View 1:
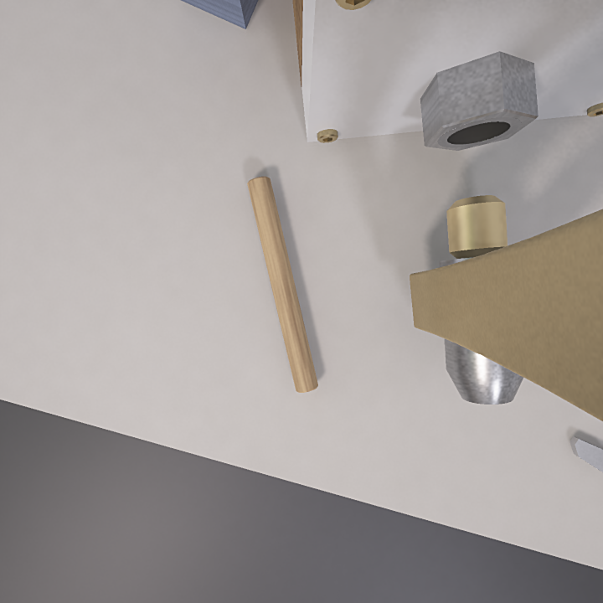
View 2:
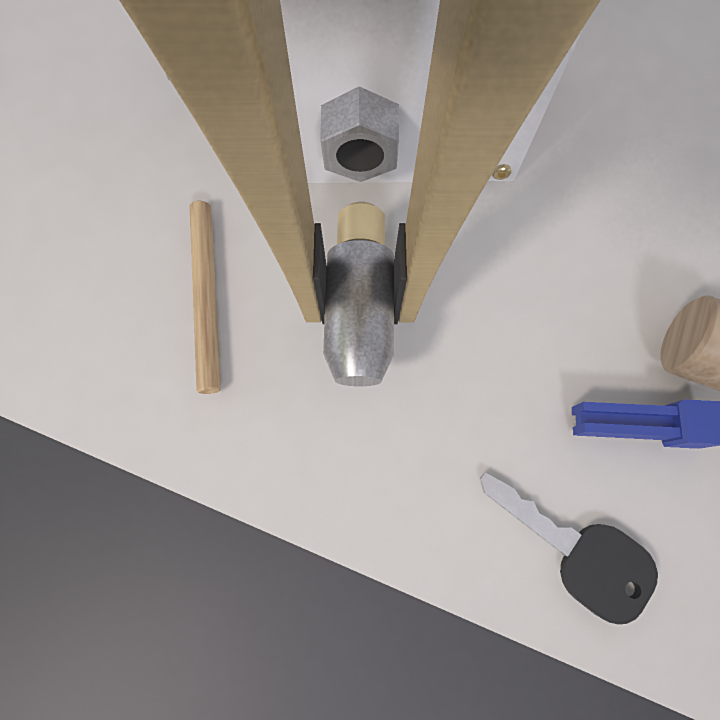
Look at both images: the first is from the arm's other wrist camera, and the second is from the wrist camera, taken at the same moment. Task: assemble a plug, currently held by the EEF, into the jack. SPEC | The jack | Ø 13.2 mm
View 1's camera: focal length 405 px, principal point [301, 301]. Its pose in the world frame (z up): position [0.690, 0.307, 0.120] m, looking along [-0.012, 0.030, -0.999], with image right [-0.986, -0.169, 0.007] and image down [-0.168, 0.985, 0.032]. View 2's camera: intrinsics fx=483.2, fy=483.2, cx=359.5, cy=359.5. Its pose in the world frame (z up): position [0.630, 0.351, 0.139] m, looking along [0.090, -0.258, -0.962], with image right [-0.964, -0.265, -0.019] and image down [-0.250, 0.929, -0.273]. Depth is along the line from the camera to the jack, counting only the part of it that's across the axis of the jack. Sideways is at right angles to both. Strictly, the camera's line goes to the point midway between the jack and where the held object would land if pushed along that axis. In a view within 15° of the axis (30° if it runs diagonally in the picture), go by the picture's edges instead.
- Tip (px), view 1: [474, 199]
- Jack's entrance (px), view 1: [477, 133]
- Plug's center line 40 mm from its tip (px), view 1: [484, 364]
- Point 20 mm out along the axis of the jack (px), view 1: [485, 222]
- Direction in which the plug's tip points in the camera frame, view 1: [-0.08, -1.00, -0.04]
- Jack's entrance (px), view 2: [360, 156]
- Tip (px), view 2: [361, 211]
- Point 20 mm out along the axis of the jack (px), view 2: [360, 220]
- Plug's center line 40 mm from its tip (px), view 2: [358, 350]
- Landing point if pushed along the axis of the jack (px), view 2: [361, 168]
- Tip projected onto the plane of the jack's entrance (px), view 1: [469, 141]
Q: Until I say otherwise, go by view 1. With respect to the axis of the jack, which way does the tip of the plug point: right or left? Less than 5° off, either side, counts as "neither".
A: neither
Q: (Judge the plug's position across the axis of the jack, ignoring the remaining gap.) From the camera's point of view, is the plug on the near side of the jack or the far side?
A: The far side.
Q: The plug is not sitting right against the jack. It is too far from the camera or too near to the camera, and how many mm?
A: Too far from the camera, by 5 mm.
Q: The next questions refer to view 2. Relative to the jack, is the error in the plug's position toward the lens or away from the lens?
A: Away from the lens
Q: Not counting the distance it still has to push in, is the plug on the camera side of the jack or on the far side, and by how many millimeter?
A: On the far side, 5 mm.
